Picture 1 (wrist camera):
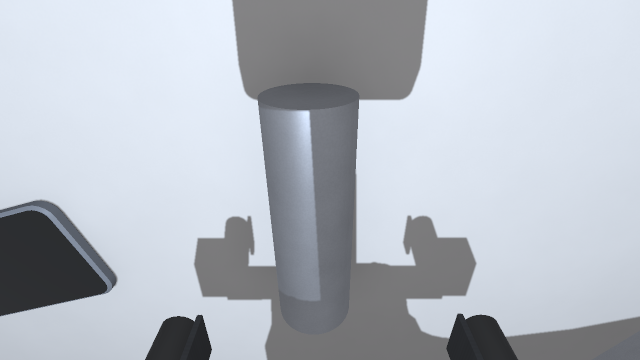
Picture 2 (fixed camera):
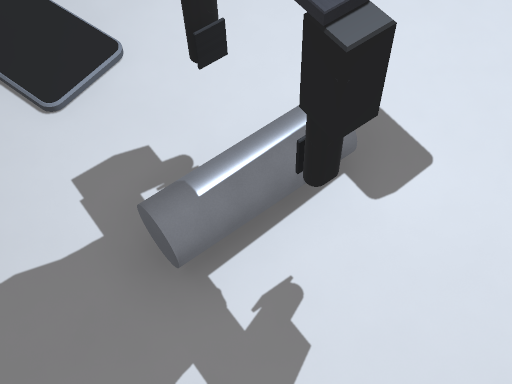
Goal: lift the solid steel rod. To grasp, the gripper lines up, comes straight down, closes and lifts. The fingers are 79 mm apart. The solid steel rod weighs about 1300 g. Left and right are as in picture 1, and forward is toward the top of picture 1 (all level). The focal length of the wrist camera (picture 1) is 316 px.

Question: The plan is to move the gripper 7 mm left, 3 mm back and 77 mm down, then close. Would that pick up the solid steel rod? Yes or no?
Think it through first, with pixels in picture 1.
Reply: Open fingertips: (239, 205) and (385, 205)
Their height above the table: 9 mm
Way in: clear.
The fingers overlap it by 33 mm from their tips.
Width at the pads: 41 mm
Once gripped, the pads press on it head-on.
Weight: about 1300 g
Center of mass: (312, 219), 1 mm horizontally from the middle of where it's gripped
The pads can hold that.
Answer: Yes
